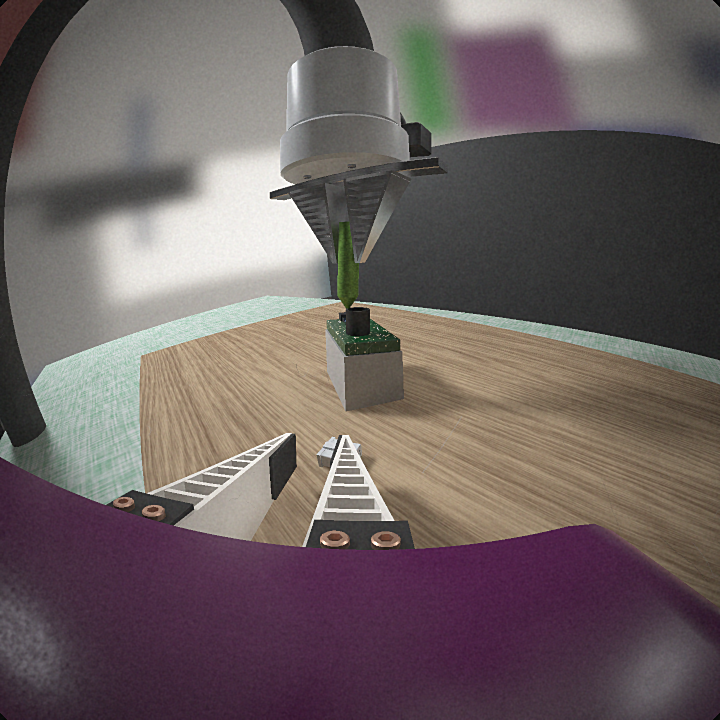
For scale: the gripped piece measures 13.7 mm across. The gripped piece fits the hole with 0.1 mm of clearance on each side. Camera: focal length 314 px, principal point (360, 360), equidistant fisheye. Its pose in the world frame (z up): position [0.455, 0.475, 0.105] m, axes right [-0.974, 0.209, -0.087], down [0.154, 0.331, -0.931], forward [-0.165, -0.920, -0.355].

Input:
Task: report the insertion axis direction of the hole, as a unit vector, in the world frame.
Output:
[0.08, 0.00, -1.00]
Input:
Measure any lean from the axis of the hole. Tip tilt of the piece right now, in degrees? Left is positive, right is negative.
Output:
+2°
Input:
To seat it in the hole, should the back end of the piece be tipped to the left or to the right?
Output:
left
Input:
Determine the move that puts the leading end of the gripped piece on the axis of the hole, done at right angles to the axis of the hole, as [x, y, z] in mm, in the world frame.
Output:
[-7.6, -3.3, -0.6]
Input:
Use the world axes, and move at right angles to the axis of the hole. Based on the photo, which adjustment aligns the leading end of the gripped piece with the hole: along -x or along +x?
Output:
-x
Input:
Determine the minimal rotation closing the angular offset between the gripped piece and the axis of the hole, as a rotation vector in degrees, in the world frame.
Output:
[1, 2, 0]
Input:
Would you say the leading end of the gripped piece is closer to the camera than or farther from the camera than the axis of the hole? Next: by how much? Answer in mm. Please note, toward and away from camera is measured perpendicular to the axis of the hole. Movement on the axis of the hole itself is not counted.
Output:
Unclear from this view: somewhere between 17.0 mm closer and 1.0 mm closer. I'd look again from closer, or from another side.
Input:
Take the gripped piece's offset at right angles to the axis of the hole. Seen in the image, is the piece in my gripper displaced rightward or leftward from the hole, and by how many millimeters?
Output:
Leftward, 6.9 mm
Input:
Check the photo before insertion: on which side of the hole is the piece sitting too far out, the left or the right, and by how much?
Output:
The left, 6.9 mm
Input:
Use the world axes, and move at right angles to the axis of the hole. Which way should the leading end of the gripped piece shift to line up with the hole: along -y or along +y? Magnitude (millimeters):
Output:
Unclear from this view: somewhere between 6.0 mm -y and 5.0 mm +y. I'd look again from closer, or from another side.
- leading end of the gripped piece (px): (347, 308)
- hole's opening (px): (357, 309)
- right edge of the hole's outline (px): (368, 308)
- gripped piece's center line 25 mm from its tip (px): (348, 270)
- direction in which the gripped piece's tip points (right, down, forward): [-0.03, 0.94, 0.35]
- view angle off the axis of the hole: 80°
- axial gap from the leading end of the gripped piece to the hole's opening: 1.6 mm
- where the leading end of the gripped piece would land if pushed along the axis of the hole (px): (347, 310)
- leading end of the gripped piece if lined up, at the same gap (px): (357, 306)
